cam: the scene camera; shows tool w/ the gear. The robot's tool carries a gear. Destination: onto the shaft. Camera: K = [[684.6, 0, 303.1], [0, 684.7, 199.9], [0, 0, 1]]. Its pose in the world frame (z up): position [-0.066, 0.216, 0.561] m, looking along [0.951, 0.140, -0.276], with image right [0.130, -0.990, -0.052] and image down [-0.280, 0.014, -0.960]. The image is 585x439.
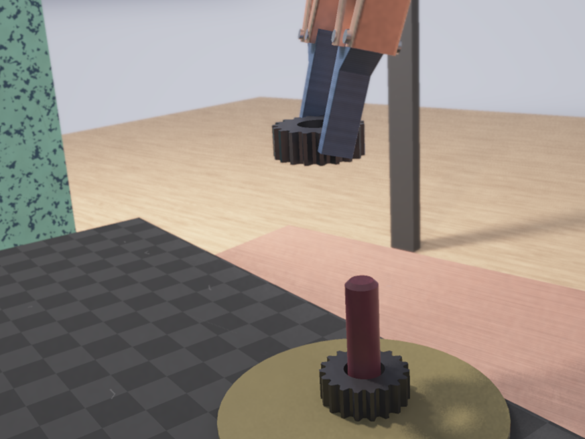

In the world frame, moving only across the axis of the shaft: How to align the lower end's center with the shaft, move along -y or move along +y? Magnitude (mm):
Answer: -y, 15.9 mm
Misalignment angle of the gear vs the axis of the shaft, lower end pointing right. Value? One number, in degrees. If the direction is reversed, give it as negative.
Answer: -1
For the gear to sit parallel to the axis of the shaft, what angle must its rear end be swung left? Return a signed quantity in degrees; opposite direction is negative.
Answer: 1
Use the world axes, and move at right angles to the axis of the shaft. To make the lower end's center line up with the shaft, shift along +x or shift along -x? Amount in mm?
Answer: -x, 17.3 mm
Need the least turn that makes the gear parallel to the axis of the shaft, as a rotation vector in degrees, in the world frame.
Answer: [-1, 1, 0]
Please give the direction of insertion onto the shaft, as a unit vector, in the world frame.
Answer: [0.00, 0.00, -1.00]
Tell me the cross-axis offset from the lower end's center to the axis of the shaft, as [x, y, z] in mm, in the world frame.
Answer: [-17.3, -15.9, 0.0]
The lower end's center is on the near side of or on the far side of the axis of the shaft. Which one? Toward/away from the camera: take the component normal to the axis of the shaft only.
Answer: Far side
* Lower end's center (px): [319, 154]
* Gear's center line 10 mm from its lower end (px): [318, 129]
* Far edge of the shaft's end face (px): [360, 275]
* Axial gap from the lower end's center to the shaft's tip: 45.3 mm
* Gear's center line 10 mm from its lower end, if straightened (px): [318, 129]
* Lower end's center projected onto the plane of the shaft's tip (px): [324, 263]
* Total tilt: 1°
